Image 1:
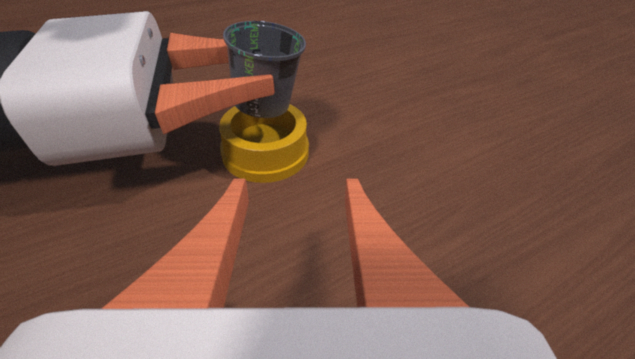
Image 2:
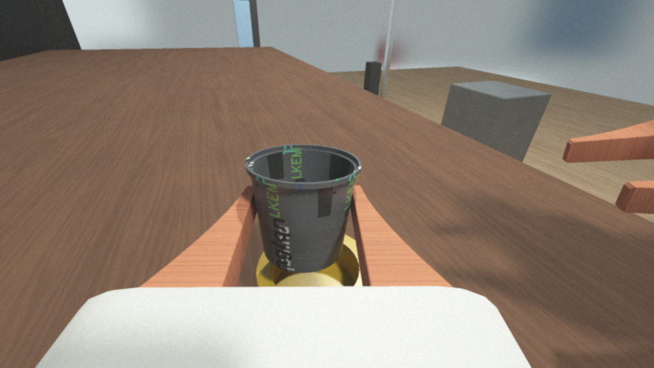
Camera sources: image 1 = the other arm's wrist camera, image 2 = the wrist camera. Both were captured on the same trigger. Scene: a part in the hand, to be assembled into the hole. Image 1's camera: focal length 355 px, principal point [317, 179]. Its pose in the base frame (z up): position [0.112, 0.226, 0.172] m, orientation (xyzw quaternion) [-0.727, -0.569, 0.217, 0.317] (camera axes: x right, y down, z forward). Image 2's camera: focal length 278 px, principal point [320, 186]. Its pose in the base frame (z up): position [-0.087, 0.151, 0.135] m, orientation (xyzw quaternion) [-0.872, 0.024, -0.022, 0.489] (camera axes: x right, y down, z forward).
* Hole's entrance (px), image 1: [263, 122]
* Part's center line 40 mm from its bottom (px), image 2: [303, 165]

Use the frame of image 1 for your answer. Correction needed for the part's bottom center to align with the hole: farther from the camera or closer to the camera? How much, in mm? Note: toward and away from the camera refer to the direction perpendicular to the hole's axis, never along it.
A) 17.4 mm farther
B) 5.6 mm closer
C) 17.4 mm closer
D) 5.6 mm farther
B

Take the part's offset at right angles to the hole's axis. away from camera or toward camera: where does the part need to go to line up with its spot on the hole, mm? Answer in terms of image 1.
toward camera, 5.6 mm
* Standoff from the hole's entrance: 12.6 mm
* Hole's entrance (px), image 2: [315, 265]

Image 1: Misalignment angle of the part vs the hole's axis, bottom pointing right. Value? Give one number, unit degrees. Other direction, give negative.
-7

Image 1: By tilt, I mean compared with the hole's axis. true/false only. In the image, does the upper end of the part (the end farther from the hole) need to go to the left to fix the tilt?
true
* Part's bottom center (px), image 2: [303, 246]
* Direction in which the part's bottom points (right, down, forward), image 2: [-0.03, 0.91, 0.42]
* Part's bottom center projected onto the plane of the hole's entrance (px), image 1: [262, 117]
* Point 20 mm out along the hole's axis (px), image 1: [261, 96]
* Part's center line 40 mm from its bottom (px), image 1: [265, 41]
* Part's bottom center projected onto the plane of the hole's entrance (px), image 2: [303, 265]
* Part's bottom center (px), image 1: [261, 101]

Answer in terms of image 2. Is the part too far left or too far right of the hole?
left
